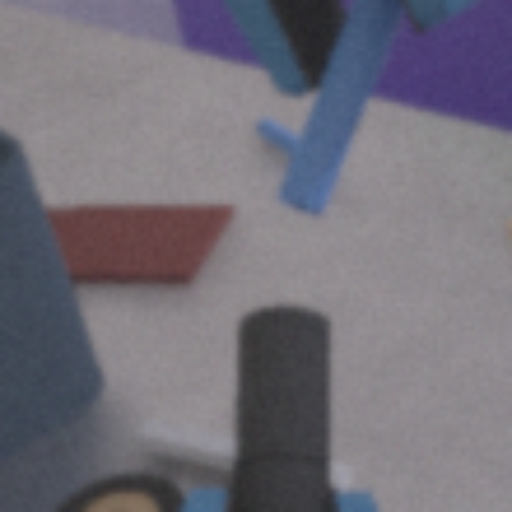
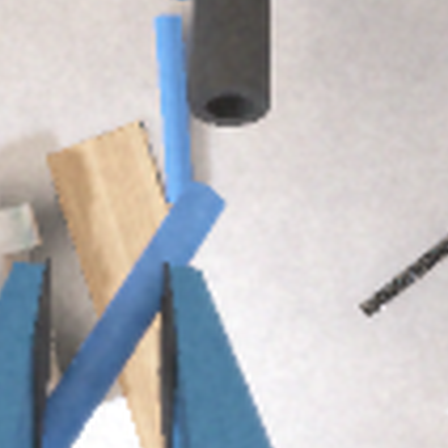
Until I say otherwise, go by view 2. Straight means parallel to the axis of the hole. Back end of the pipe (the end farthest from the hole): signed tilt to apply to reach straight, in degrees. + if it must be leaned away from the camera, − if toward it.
4°

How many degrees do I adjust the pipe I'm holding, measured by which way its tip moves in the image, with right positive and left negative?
-28°

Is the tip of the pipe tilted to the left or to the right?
The tip is tilted to the right.

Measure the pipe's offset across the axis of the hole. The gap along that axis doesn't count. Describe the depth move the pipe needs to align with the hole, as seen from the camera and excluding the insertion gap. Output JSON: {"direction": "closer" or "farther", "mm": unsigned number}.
{"direction": "farther", "mm": 2}

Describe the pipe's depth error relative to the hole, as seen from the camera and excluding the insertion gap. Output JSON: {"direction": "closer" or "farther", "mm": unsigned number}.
{"direction": "closer", "mm": 2}

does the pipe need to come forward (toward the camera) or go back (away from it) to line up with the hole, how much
back, 2 mm

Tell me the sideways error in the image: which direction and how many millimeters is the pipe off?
Left, 3 mm

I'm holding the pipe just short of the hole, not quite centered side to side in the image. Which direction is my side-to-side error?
Leftward.

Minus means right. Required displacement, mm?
-3 mm
